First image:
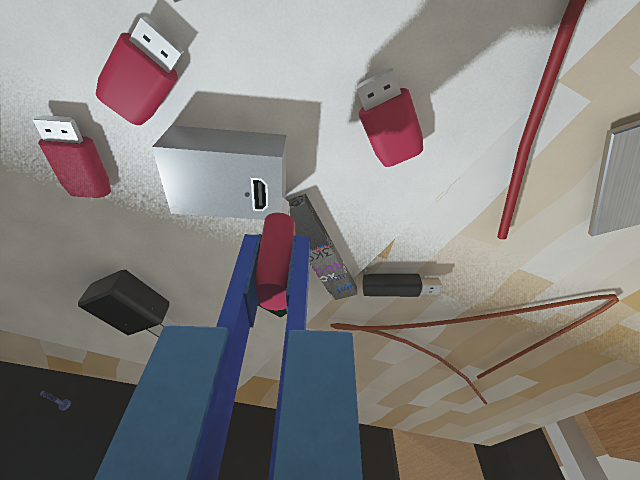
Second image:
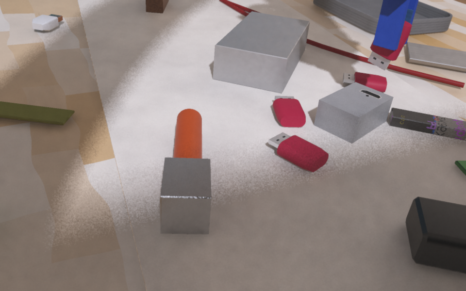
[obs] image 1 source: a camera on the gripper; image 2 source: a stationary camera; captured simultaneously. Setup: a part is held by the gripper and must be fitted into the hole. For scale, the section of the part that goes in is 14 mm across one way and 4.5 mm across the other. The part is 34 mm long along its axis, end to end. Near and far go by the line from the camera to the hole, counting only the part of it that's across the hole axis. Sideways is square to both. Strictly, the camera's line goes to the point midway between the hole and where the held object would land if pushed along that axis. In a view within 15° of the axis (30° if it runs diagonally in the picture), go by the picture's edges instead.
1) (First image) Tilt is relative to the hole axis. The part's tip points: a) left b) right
a
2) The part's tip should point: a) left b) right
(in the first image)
b
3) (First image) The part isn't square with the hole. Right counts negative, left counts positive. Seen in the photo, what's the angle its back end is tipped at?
-2°
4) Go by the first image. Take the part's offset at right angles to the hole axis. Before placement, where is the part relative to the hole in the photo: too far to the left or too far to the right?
It's too far to the right.
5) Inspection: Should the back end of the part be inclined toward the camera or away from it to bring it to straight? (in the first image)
The back end should be inclined 11° toward the camera.
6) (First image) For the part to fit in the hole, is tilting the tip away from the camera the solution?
Yes
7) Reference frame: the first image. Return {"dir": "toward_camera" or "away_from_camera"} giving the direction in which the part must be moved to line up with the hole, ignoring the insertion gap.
{"dir": "away_from_camera"}
